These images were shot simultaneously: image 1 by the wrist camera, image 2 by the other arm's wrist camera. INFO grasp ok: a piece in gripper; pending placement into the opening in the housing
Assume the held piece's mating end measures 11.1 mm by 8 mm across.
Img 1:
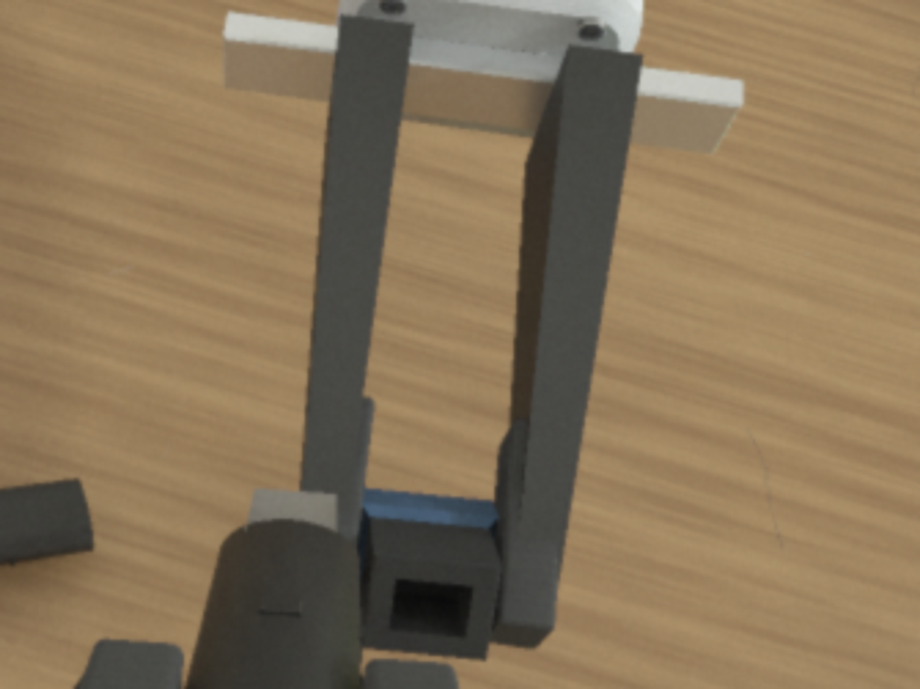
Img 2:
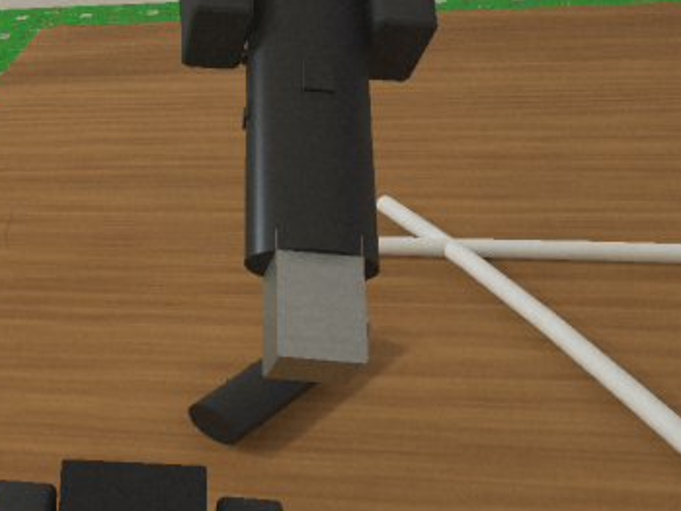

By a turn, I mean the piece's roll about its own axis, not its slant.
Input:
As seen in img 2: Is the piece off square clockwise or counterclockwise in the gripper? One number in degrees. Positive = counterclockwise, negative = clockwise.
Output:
0.0
